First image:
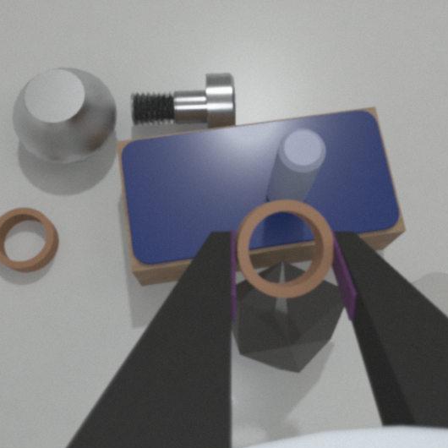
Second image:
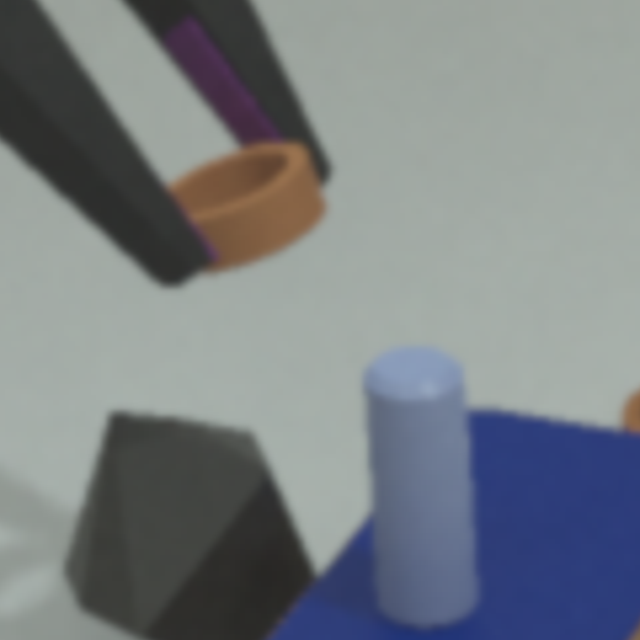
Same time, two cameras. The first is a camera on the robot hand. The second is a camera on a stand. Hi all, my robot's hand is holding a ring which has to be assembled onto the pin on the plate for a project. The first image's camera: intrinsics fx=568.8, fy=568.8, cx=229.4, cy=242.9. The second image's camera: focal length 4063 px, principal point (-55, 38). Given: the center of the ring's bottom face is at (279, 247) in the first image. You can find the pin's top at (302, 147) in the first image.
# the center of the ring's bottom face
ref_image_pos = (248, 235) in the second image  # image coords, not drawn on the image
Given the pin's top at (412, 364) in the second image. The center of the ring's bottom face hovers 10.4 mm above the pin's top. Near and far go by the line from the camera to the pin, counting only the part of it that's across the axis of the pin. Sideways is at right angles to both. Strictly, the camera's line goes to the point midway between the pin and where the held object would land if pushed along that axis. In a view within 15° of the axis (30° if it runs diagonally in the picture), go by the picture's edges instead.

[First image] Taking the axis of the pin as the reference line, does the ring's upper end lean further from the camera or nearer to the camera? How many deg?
Nearer, 14°

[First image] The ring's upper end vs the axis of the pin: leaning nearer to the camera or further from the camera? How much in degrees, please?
Nearer, 14°

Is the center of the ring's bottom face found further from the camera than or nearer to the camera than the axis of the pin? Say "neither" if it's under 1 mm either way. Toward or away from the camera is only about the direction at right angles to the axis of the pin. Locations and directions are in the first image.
Nearer

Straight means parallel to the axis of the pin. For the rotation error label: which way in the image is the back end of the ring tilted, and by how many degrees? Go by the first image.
Right, 10°

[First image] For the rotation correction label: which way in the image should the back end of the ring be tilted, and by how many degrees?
Left, 10°
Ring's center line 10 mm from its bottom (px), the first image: (286, 249)
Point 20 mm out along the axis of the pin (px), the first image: (312, 121)
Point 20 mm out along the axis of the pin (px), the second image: (406, 255)
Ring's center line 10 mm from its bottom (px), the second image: (227, 183)
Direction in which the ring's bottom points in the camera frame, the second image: [0.37, 0.89, 0.26]
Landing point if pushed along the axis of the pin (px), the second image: (252, 289)
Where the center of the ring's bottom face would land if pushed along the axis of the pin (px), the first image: (276, 255)

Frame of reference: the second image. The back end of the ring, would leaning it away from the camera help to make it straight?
No

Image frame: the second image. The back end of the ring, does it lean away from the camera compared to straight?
Yes
